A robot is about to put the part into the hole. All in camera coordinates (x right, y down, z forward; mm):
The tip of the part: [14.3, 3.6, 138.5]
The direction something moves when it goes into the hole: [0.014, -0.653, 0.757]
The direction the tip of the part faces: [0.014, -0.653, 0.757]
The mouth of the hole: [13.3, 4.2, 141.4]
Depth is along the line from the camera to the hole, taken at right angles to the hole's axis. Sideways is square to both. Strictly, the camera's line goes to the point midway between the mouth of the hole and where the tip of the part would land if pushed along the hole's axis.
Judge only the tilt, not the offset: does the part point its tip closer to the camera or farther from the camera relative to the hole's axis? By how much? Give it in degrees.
0°
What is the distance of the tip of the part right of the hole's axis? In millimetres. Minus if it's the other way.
1.3
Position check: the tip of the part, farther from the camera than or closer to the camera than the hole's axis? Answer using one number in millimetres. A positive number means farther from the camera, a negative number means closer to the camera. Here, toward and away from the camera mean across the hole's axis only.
-2.2
